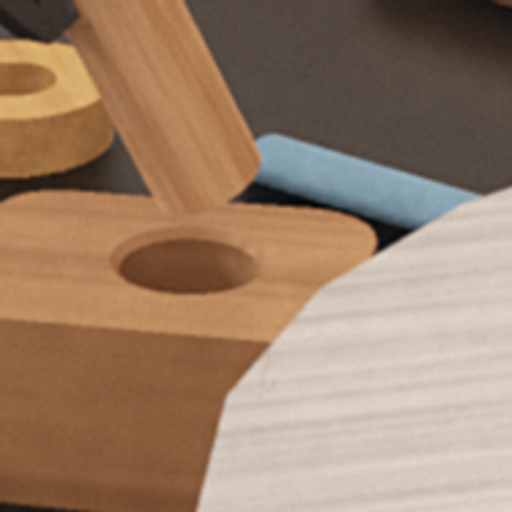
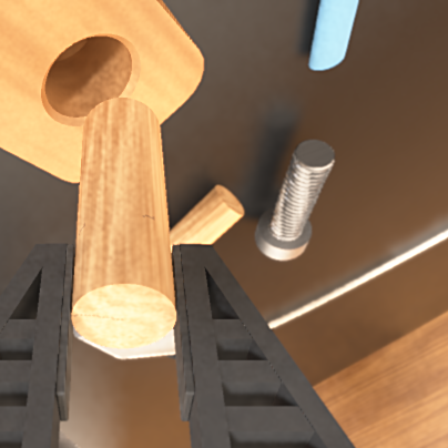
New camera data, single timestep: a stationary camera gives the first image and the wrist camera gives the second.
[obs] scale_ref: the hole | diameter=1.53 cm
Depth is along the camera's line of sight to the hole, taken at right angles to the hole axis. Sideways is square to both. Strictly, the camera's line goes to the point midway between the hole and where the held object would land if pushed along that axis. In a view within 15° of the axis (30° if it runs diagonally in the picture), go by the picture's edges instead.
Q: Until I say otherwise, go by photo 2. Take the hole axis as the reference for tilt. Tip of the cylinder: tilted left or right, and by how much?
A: Right by 17°

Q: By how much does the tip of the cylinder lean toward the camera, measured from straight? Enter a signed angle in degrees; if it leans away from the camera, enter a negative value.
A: -20°

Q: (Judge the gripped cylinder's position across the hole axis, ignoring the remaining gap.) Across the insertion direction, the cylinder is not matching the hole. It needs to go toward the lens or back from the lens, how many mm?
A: Toward the lens, 2 mm.

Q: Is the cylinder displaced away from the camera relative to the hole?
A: Yes

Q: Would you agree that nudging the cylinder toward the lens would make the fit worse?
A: No
